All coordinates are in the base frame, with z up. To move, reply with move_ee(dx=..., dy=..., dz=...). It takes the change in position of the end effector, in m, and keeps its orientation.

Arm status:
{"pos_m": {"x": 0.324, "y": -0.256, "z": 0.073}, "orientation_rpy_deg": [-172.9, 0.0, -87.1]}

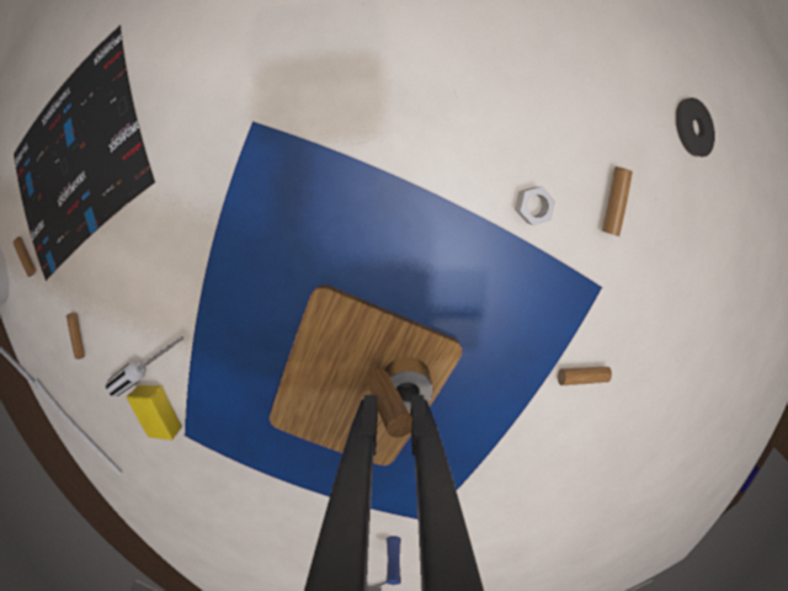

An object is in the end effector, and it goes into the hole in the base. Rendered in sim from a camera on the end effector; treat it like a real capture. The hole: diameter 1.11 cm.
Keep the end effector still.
move_ee(dx=0.000, dy=0.000, dz=0.000)
